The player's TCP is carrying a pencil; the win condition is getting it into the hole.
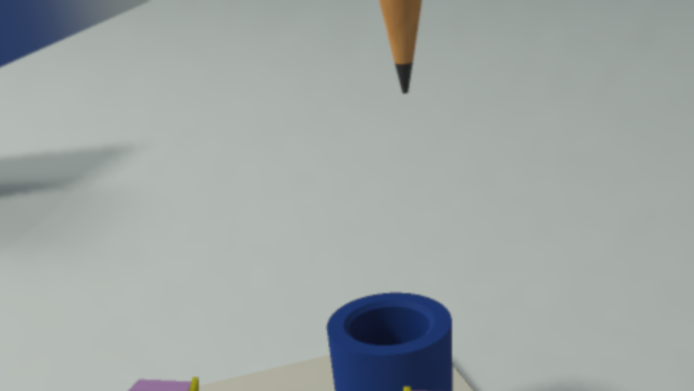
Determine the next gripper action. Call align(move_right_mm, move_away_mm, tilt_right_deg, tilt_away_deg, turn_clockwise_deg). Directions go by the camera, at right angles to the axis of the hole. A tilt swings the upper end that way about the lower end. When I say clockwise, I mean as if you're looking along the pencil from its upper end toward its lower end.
align(-4.8, 1.3, 0, 0, 0)
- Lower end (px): [405, 92]
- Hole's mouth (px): [388, 321]
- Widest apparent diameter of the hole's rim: 81 px
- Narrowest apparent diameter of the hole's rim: 40 px
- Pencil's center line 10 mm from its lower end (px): [401, 15]
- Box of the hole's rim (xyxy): [348, 302, 429, 342]
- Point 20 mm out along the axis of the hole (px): [380, 213]
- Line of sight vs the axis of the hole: 60.6°
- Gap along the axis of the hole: 38.4 mm
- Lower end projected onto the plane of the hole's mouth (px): [416, 323]
